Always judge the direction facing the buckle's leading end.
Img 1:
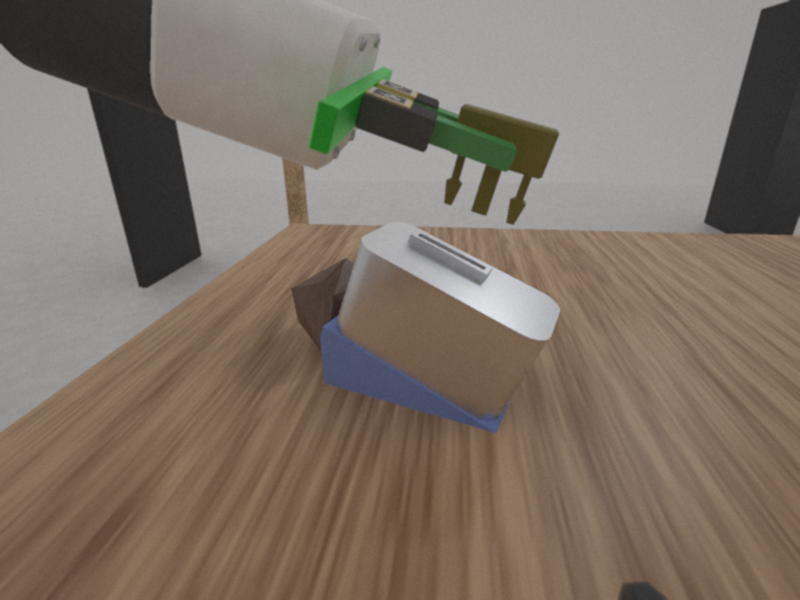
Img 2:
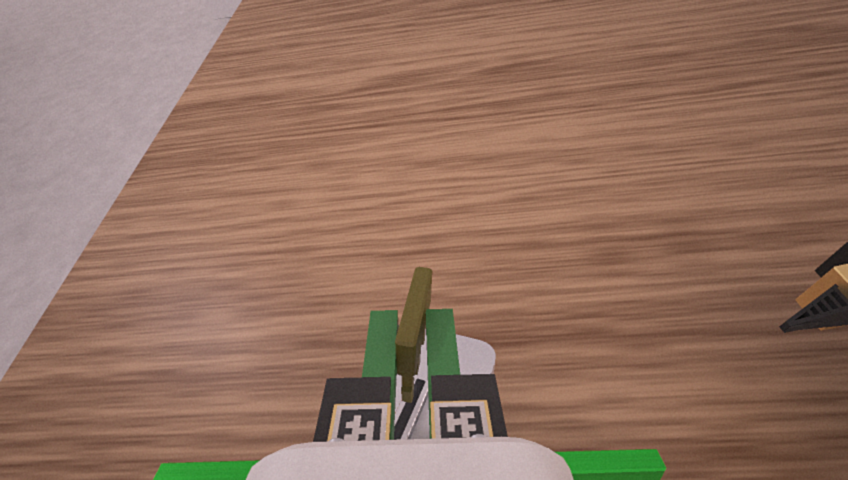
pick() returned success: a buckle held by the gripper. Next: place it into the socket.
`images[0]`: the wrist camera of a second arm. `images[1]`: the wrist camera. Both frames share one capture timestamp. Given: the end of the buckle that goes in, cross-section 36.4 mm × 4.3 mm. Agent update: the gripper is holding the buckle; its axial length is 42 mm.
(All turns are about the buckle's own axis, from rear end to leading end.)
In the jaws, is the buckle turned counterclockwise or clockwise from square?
Counterclockwise
